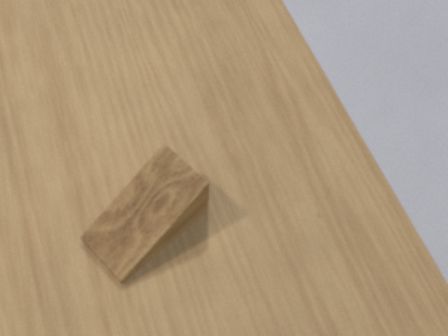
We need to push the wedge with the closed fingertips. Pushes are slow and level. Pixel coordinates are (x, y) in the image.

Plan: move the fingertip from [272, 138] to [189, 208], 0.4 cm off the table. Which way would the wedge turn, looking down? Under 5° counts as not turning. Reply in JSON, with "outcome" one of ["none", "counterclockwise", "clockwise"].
{"outcome": "clockwise"}
